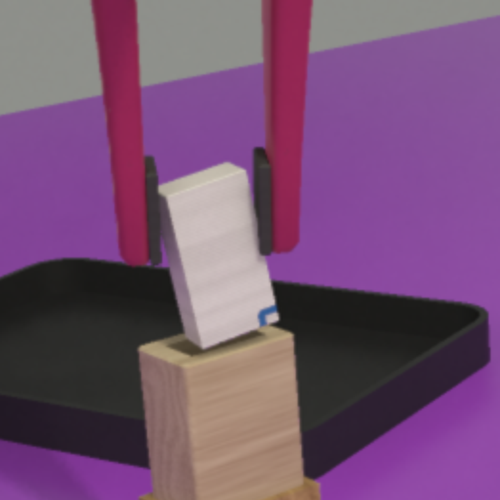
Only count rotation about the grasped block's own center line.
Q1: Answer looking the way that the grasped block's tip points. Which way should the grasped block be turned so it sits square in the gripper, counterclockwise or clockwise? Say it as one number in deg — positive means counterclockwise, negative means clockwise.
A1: -18

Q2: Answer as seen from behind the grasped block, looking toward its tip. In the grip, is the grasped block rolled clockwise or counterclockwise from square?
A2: counterclockwise

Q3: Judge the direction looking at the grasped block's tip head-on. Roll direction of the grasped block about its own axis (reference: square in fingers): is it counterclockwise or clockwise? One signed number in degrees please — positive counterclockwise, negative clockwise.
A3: -18
